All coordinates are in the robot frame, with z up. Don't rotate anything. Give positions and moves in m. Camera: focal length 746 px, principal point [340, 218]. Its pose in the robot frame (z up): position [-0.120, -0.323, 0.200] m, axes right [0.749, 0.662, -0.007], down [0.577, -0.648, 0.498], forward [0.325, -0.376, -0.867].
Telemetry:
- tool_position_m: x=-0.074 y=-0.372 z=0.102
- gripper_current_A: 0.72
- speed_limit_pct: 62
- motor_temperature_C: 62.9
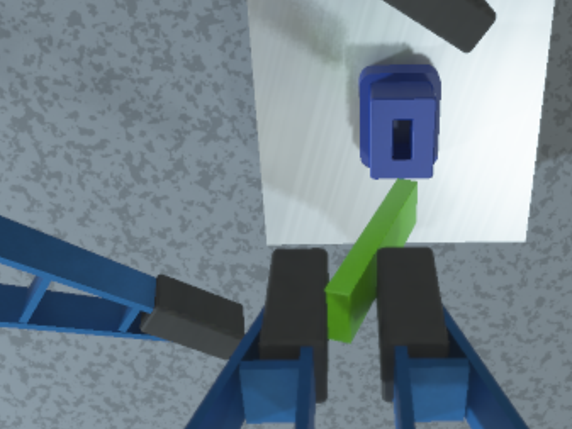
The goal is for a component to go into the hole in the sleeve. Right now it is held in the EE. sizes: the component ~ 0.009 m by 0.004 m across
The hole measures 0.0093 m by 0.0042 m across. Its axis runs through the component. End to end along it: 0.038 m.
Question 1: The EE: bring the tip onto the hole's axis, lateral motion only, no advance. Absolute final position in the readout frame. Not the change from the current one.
x=-0.075 y=-0.370 z=0.102

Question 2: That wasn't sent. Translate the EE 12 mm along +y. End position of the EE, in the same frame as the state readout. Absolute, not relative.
x=-0.074 y=-0.360 z=0.102
